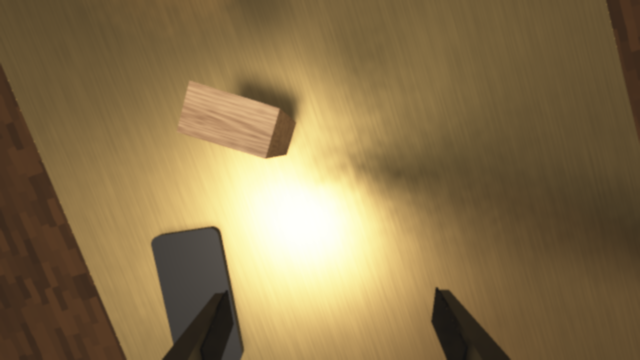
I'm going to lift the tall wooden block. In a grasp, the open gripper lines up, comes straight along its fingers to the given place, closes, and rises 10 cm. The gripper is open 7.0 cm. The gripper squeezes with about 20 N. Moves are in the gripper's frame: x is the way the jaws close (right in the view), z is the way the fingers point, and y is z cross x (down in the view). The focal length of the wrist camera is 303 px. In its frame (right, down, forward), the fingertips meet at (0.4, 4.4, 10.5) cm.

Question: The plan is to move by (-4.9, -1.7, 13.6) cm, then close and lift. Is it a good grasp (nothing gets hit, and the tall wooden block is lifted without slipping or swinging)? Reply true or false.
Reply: false
